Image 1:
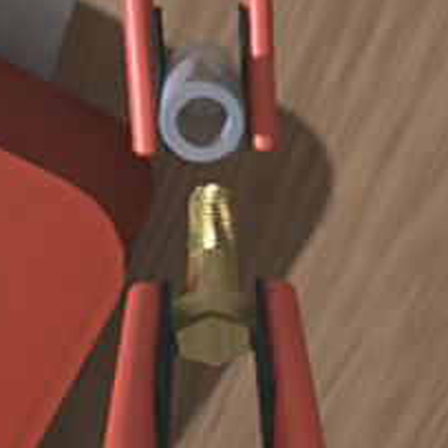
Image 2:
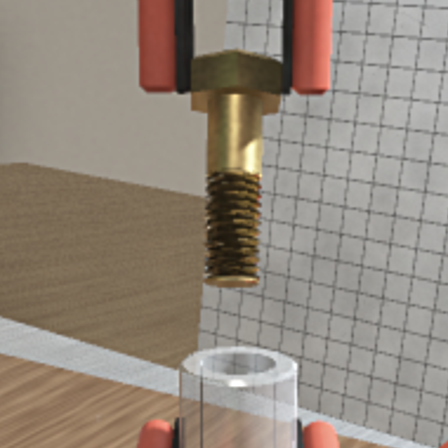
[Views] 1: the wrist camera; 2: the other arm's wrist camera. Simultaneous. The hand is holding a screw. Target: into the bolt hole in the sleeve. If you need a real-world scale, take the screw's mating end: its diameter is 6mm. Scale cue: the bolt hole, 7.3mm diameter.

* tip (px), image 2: (231, 284)
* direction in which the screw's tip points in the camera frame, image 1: [-0.04, -0.72, 0.69]
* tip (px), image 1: (212, 199)
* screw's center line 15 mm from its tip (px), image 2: (234, 141)
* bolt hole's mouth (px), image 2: (238, 362)
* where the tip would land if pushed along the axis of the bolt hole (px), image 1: (211, 183)
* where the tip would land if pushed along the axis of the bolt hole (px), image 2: (231, 337)
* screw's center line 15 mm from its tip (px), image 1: (213, 287)
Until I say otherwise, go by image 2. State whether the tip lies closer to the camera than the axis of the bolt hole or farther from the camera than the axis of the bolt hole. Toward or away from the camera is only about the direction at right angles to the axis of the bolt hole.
farther
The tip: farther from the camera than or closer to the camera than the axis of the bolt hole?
farther
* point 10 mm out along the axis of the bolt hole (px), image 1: (202, 148)
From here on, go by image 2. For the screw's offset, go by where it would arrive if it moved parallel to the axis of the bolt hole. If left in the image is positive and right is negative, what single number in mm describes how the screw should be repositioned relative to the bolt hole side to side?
-1 mm
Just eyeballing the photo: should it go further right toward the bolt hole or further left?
It should go further right.
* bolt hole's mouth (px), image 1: (203, 122)
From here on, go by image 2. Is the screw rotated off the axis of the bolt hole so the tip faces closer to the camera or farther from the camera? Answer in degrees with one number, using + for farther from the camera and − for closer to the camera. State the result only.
-21
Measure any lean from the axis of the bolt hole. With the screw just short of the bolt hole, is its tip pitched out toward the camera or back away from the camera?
Out toward the camera
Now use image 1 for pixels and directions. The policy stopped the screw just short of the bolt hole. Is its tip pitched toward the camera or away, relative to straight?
Its tip is pitched toward the camera.
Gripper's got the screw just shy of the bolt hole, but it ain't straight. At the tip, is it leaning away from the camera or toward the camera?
Toward
